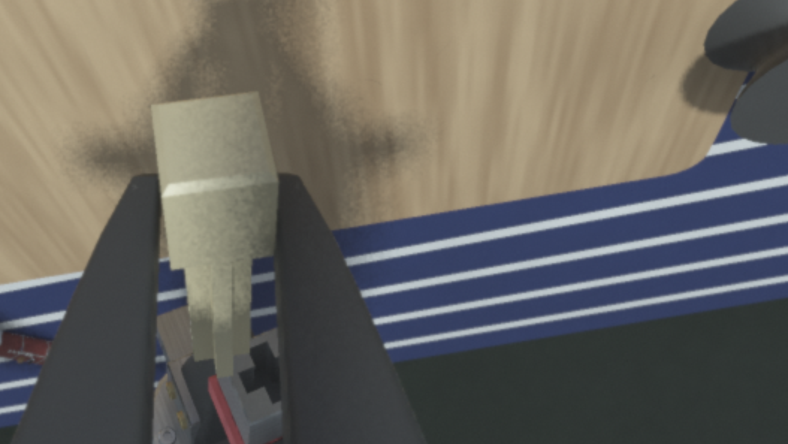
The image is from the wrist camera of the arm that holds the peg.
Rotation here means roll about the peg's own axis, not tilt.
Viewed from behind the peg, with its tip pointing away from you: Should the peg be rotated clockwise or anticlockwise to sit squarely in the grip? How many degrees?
8° clockwise

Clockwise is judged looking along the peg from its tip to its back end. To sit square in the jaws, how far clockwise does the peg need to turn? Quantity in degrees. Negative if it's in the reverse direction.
-8

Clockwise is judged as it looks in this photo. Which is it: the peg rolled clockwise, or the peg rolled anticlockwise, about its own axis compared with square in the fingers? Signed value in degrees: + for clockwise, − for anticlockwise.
-8
